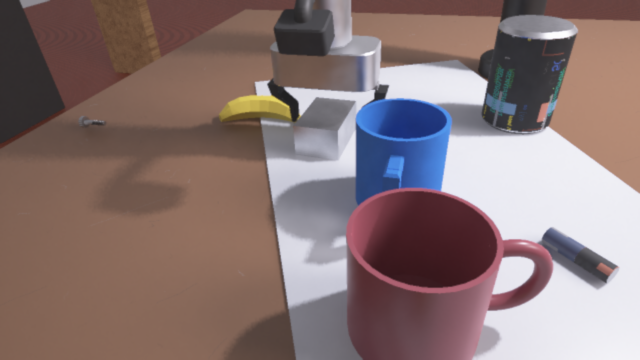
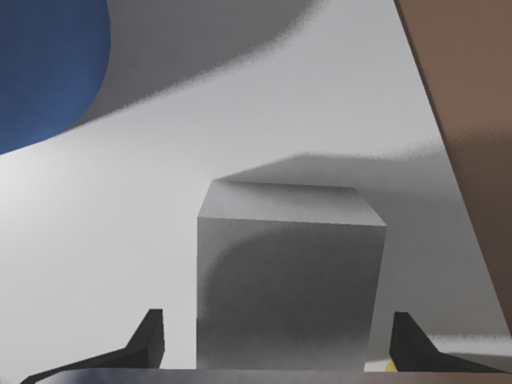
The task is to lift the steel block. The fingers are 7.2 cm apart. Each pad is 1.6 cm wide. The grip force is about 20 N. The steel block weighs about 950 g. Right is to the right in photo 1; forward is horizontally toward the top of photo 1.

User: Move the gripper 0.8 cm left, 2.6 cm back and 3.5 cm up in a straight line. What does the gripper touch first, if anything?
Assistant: Nothing
